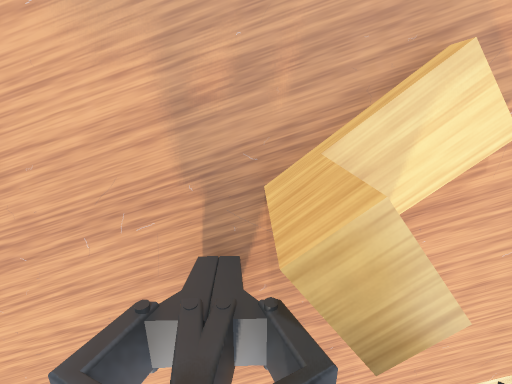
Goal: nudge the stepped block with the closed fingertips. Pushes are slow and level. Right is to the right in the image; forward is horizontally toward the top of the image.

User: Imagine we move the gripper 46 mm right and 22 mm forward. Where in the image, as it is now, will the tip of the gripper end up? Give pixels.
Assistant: (324, 228)

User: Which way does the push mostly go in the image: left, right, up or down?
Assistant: right

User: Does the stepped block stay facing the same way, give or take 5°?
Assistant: No.
